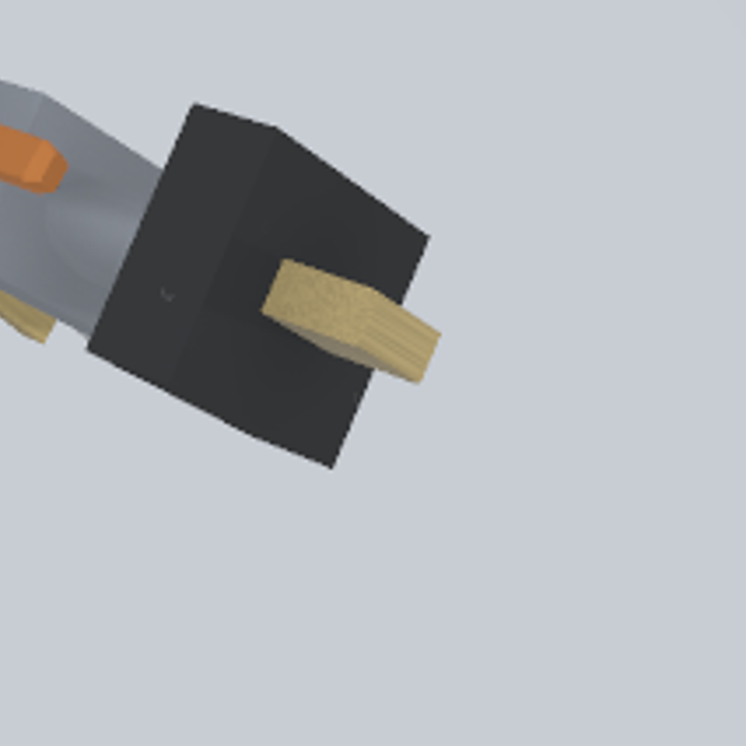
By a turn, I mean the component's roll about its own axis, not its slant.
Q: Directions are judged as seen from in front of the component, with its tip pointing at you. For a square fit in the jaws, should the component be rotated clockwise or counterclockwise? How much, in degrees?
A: clockwise, 7.4°
